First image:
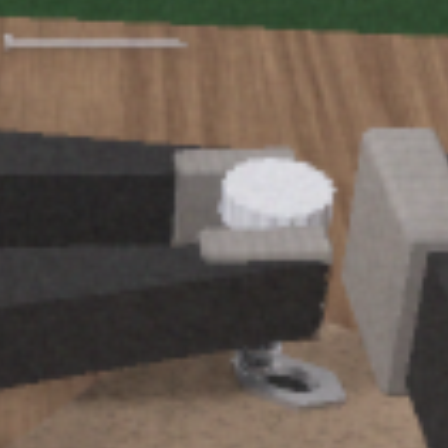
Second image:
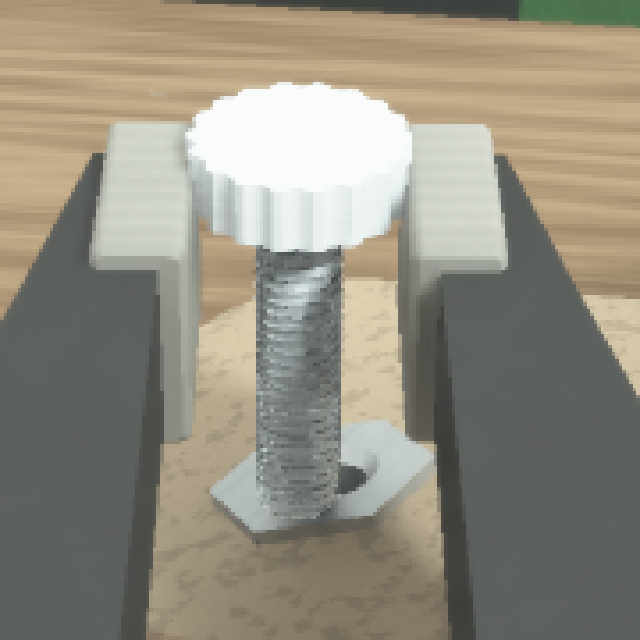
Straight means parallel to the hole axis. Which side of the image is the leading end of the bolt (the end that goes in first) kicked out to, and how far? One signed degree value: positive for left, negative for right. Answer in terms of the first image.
-5.1°

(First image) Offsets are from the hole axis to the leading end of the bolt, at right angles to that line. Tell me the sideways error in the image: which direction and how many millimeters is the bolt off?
Left, 4.6 mm

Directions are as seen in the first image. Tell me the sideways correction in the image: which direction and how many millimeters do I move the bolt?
Right, 4.6 mm

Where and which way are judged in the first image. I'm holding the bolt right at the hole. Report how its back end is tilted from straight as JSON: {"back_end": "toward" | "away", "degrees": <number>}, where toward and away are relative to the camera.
{"back_end": "toward", "degrees": 14.7}

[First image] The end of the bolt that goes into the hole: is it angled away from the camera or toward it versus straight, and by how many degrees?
Away from the camera, 14.7°

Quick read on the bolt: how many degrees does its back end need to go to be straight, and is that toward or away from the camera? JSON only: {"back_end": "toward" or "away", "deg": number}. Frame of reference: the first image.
{"back_end": "away", "deg": 14.7}
